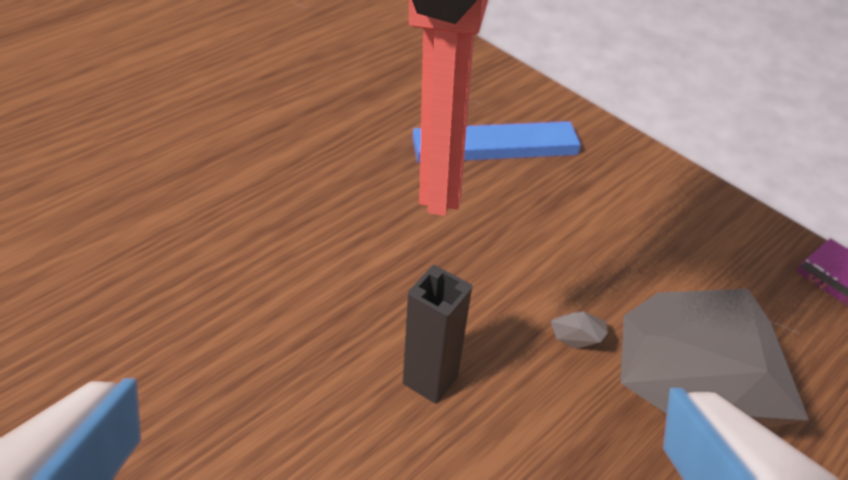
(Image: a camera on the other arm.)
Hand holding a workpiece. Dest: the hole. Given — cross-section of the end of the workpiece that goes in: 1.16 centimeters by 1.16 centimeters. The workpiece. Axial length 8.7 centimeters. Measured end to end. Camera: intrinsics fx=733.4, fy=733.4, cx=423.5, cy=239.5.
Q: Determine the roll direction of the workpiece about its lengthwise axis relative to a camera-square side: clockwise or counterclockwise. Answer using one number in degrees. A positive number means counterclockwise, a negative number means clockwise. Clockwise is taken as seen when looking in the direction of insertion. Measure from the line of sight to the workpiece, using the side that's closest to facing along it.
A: -9
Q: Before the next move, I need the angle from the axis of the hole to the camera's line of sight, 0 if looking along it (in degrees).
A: 40 deg
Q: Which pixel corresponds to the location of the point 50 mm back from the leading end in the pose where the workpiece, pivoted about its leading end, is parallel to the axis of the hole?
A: [454, 54]
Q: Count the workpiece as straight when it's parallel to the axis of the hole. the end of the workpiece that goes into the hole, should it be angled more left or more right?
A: left
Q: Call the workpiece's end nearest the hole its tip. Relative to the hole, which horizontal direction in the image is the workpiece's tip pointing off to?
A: Right
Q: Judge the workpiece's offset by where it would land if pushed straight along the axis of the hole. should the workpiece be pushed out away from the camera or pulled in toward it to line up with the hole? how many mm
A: pulled in toward the camera, 2 mm
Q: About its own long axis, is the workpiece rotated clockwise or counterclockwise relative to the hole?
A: Counterclockwise
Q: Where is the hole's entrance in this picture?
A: [440, 289]
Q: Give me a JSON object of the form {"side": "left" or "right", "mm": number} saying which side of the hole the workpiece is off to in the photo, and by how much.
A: {"side": "left", "mm": 3}
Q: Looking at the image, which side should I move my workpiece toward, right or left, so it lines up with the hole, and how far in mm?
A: Right, 3 mm
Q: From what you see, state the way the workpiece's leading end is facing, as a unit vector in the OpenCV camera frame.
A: [-0.02, 0.69, 0.72]
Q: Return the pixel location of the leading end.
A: [440, 200]
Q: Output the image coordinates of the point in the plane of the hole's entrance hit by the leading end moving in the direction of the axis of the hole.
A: [432, 285]
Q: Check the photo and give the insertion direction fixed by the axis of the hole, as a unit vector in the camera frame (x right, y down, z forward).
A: [-0.05, 0.69, 0.72]
